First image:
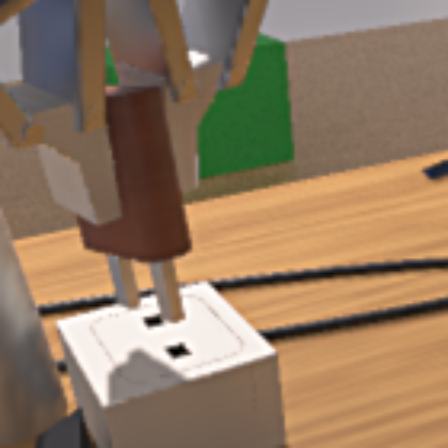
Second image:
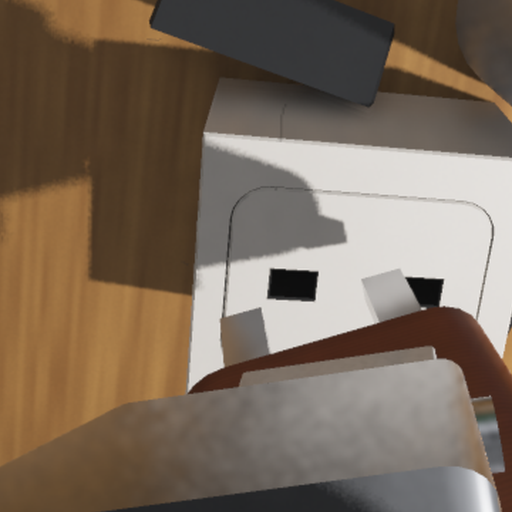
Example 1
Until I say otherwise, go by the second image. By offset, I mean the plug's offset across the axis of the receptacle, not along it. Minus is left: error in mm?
-7.2 mm

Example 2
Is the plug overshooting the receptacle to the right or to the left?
left

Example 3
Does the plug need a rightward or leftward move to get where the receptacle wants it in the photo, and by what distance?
Rightward, 7.2 mm

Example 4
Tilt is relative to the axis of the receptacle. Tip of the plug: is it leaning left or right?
Left.

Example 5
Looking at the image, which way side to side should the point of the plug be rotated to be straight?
Right

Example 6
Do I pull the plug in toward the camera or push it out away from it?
Push it out away from the camera, 6.6 mm.

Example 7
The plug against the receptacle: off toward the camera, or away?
toward the camera

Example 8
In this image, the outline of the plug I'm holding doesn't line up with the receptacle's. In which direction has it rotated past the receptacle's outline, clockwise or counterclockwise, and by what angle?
Counterclockwise, 17°.

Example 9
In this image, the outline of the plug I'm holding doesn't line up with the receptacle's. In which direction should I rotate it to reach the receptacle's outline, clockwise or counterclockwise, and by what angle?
Clockwise, 17°.

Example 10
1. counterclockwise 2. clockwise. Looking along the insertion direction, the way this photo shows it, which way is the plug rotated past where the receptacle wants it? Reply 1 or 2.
1
